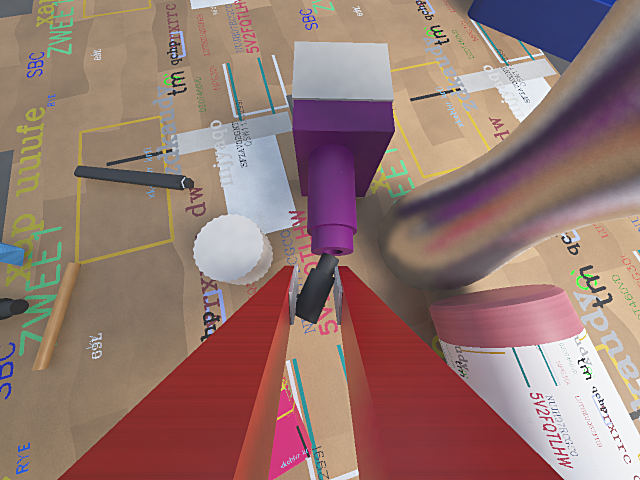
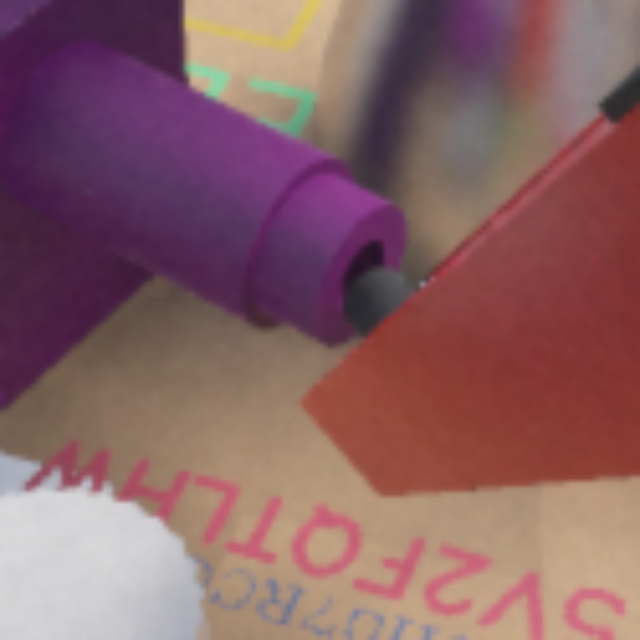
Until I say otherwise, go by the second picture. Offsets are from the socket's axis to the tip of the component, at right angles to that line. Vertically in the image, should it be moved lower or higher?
Higher

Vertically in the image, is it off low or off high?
Low

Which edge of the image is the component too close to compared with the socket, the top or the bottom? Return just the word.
bottom

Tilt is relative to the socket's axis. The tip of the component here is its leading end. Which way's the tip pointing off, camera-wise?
Away from the camera.

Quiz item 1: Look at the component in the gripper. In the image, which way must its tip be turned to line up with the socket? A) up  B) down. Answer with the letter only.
B

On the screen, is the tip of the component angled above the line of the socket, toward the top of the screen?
Yes
